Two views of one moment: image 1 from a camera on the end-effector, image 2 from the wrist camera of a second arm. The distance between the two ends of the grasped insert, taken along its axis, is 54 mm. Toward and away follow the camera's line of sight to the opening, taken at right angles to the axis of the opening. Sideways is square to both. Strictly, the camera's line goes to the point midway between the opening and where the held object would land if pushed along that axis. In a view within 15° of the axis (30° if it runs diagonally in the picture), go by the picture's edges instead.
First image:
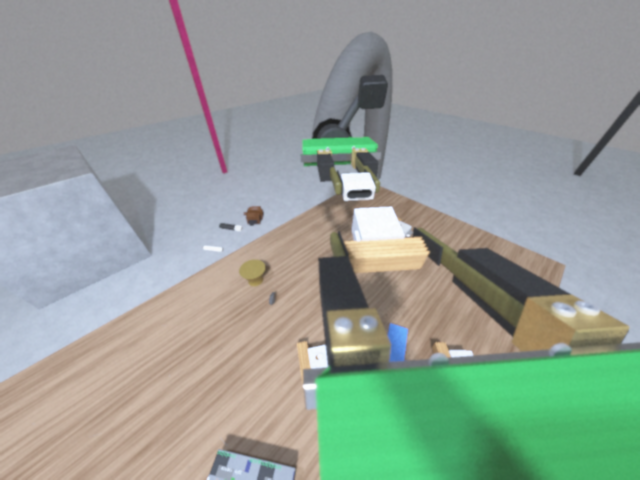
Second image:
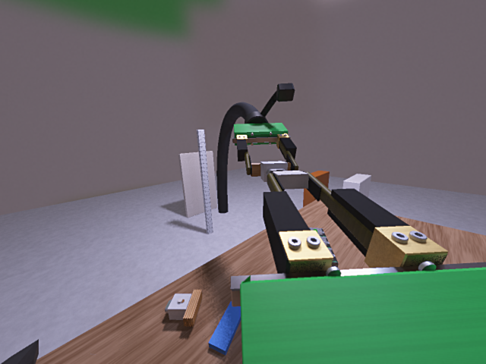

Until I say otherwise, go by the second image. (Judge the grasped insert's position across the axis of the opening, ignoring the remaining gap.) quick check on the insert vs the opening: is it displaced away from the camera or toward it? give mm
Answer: toward the camera, 2.4 mm
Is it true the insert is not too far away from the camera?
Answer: Yes
